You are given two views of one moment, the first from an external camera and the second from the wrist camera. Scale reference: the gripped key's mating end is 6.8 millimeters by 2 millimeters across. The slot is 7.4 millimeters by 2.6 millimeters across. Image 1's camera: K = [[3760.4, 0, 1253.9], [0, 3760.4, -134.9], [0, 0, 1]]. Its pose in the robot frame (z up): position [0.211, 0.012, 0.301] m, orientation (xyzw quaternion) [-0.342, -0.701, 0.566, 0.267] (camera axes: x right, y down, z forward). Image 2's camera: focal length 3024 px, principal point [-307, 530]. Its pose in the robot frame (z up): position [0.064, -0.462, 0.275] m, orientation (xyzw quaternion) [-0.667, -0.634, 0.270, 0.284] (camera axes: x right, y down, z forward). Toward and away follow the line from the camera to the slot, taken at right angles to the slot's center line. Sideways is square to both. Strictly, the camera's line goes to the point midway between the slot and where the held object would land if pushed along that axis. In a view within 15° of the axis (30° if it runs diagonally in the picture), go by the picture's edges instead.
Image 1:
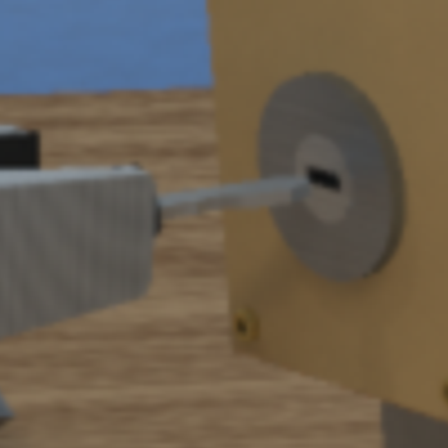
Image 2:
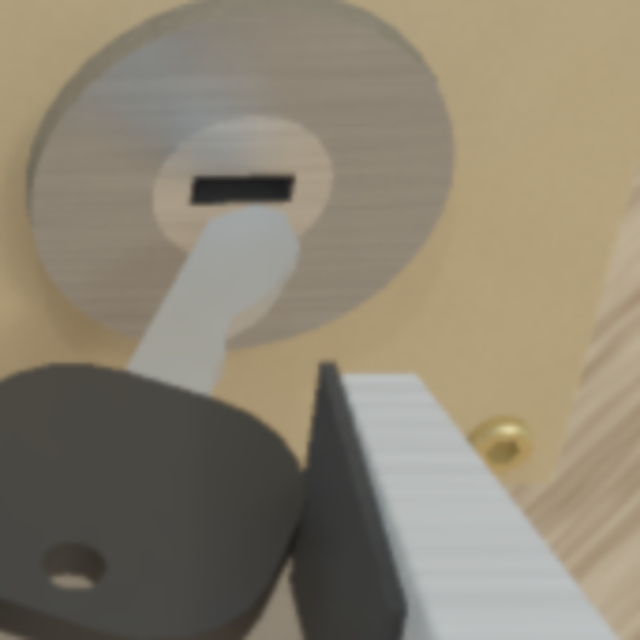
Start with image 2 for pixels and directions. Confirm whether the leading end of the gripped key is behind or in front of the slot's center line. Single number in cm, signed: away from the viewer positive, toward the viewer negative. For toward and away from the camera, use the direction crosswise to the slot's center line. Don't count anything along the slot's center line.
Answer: 0.0
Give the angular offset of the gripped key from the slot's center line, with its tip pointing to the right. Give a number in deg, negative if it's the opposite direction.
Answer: 27.4
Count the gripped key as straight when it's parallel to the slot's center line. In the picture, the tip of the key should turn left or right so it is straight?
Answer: left
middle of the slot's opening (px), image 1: [323, 178]
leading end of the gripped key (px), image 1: [309, 186]
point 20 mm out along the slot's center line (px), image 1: [206, 213]
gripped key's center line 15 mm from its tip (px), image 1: [200, 203]
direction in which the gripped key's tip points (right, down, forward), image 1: [0.92, -0.12, 0.37]
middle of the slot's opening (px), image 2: [242, 189]
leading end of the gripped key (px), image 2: [268, 219]
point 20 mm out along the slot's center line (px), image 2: [296, 373]
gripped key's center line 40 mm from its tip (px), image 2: [66, 592]
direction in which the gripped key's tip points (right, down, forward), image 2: [0.43, -0.65, 0.63]
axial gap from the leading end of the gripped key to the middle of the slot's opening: 0.3 cm
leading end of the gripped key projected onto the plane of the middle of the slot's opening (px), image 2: [259, 189]
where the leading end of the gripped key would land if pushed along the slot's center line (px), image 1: [328, 180]
